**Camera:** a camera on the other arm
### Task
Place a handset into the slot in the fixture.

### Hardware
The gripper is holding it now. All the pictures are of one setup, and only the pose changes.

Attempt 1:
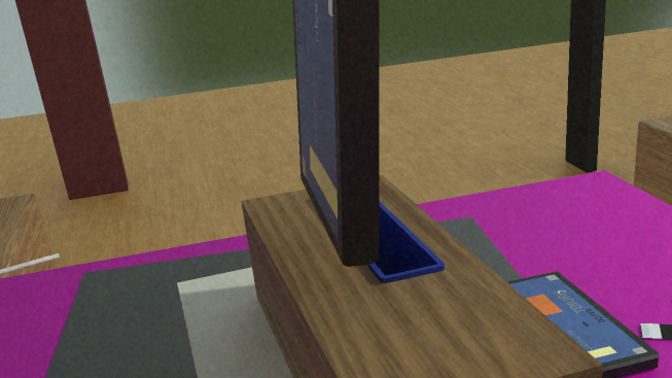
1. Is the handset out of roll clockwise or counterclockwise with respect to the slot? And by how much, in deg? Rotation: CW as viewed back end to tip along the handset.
5° clockwise
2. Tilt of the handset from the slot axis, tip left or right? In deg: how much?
4° left
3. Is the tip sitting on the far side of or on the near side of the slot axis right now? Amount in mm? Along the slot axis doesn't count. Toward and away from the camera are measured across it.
17 mm to the near side
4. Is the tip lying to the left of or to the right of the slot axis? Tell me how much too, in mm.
10 mm left
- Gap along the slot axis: 9 mm

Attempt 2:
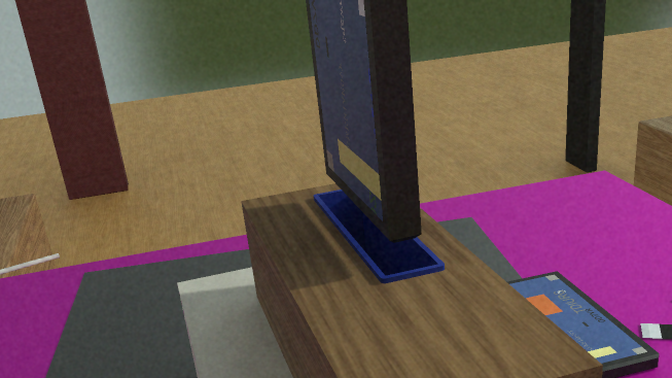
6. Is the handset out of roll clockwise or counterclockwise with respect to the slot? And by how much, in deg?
0°
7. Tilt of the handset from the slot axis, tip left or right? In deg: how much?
1° right
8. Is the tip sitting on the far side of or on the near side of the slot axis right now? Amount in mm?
0 mm
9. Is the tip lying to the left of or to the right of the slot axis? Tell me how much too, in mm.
0 mm
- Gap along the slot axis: 6 mm

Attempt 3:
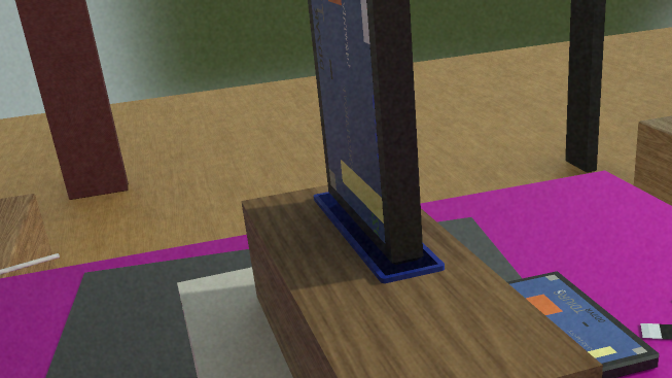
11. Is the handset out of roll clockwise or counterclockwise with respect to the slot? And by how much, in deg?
0°
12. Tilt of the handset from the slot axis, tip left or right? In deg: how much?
0°
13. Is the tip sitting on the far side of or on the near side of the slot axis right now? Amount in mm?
0 mm
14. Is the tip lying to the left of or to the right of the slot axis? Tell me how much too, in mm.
0 mm
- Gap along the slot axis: 0 mm

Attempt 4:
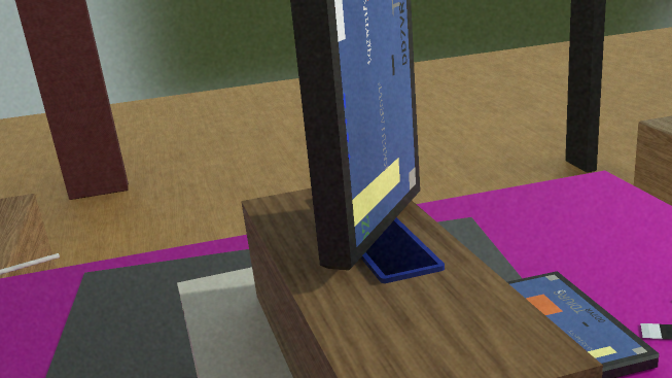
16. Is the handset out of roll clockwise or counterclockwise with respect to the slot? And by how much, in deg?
38° clockwise
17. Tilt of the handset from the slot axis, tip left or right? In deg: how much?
0°
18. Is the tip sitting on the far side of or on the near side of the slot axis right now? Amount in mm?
5 mm to the near side
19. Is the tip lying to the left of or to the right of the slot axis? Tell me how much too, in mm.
1 mm right
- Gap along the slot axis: 1 mm

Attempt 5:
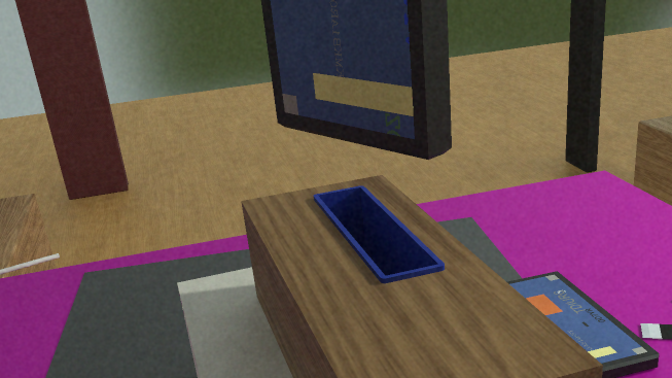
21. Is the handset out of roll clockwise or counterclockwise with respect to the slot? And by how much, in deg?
25° counterclockwise
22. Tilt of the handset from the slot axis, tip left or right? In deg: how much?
0°
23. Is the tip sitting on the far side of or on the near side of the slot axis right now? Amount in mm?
3 mm to the near side
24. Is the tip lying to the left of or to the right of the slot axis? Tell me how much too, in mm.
2 mm left
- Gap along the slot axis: 26 mm

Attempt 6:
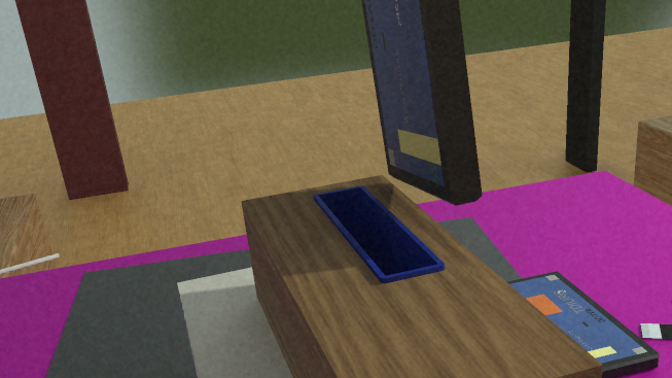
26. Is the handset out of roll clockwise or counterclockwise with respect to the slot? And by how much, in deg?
3° clockwise
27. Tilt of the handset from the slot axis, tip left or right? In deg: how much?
5° right
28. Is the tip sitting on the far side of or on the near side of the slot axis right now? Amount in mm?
11 mm to the far side
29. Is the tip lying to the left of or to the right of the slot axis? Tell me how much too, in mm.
18 mm right
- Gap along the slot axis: 6 mm

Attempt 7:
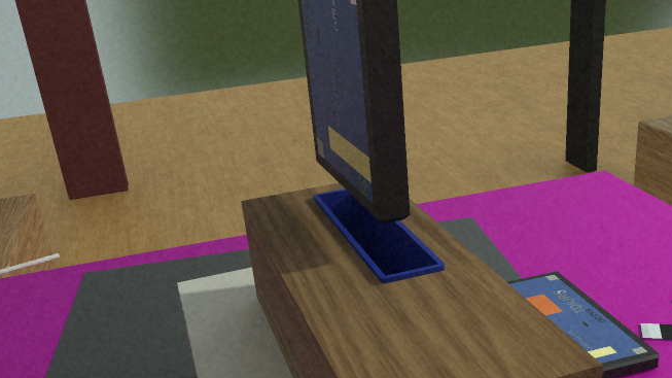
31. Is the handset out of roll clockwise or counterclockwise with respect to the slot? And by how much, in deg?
1° counterclockwise
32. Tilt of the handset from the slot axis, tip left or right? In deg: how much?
0°
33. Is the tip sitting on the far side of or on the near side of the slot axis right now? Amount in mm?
10 mm to the far side
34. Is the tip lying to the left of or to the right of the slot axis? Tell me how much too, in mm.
3 mm left
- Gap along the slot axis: 8 mm
